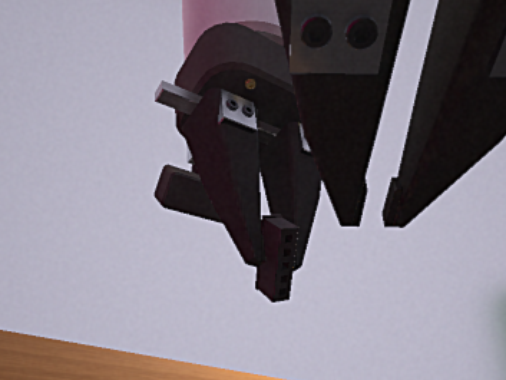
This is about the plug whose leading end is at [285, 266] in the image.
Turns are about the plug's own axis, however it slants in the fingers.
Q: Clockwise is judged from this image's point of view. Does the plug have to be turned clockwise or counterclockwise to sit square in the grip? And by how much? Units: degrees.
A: clockwise, 16°

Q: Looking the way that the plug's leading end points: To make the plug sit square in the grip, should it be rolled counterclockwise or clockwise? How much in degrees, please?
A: counterclockwise, 16°
